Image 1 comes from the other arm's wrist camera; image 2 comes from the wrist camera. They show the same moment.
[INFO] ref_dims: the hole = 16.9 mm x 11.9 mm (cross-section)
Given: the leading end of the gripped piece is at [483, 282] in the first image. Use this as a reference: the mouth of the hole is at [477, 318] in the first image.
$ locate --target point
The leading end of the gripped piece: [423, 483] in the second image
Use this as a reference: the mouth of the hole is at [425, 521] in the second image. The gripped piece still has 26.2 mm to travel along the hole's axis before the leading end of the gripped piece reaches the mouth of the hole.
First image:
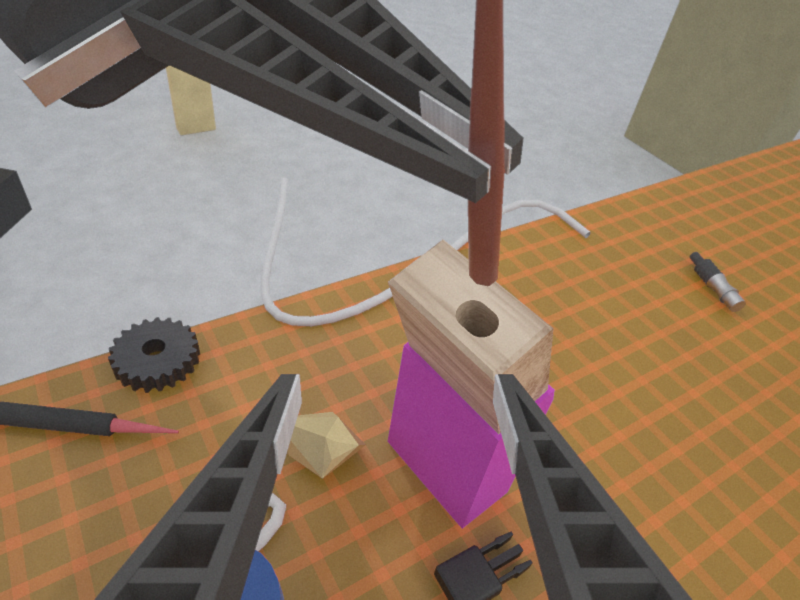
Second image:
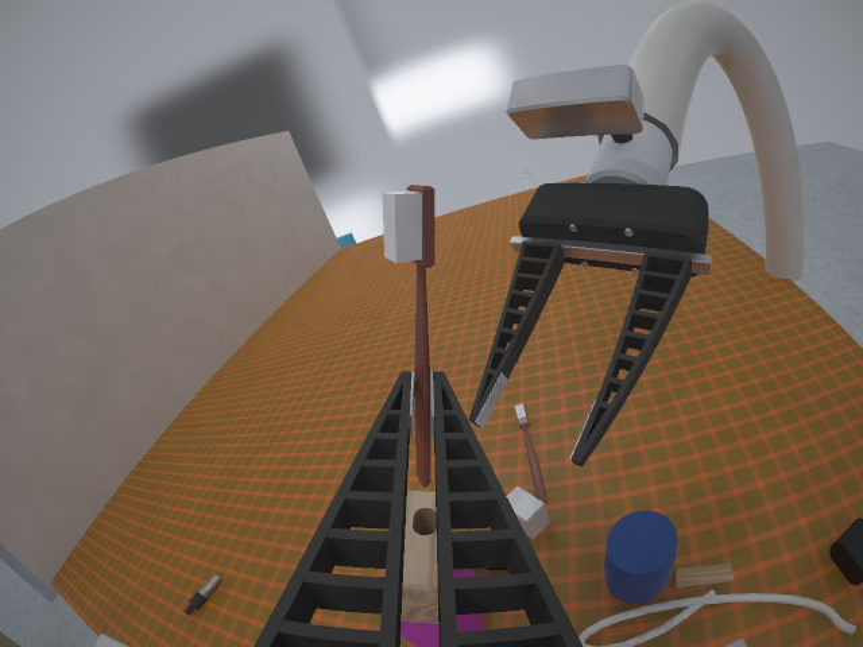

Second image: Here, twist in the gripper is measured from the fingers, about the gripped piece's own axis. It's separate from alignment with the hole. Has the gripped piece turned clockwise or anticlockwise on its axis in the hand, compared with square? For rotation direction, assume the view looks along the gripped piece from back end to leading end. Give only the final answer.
anticlockwise
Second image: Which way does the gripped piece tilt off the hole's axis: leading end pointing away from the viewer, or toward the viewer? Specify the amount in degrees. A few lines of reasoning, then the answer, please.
If it were straight, the gripped piece would be seen about 38° from end-on
It's seen about 43° from end-on
Its back end leans 43 - 38 = 5° away from the viewer, so its leading end points toward the viewer
Answer: 5 deg toward
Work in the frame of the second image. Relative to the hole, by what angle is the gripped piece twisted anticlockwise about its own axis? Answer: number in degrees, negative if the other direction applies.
34
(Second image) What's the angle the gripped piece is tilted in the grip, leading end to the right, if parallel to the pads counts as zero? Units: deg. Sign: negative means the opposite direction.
0
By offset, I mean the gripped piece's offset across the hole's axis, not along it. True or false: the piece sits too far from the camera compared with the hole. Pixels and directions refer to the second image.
True
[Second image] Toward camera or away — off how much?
4.2 mm away from the camera.
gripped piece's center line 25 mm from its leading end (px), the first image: [484, 235]
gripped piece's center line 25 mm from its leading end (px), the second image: [423, 443]
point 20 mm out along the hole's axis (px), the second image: [425, 498]
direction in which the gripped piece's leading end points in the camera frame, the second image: [0.01, 0.92, 0.40]
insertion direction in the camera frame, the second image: [0.00, 0.88, 0.48]
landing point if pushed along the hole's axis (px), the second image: [423, 514]
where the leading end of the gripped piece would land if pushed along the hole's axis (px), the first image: [487, 323]
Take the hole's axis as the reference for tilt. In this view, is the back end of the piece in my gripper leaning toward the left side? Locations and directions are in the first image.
No
